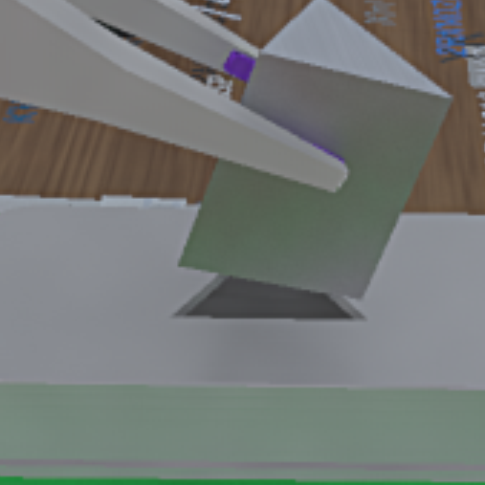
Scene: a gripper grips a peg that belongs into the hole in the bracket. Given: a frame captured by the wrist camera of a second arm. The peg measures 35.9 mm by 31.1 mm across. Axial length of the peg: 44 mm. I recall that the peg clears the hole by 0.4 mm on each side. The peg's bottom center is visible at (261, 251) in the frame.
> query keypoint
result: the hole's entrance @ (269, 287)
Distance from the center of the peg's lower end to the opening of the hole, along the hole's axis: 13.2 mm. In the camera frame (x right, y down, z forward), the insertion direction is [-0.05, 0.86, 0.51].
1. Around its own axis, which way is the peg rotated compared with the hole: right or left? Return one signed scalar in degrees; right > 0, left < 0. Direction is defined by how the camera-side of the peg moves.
11

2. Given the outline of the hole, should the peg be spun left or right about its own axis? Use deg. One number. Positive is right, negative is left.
-11

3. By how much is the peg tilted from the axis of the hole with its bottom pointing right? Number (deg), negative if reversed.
-18

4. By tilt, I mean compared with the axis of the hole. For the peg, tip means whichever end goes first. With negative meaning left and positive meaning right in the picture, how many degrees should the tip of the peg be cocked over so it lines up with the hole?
18°

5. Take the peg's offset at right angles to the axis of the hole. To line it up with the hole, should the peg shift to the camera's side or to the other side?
the other side

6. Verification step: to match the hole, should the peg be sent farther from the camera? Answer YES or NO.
YES

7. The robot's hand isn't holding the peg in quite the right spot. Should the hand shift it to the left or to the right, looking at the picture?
It should shift it to the right.
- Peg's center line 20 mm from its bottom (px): (298, 160)
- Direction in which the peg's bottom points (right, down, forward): [-0.35, 0.81, 0.46]
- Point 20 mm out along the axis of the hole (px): (272, 197)
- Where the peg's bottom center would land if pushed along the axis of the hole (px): (258, 311)
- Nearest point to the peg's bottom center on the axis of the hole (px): (271, 228)
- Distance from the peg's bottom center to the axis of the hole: 8.4 mm
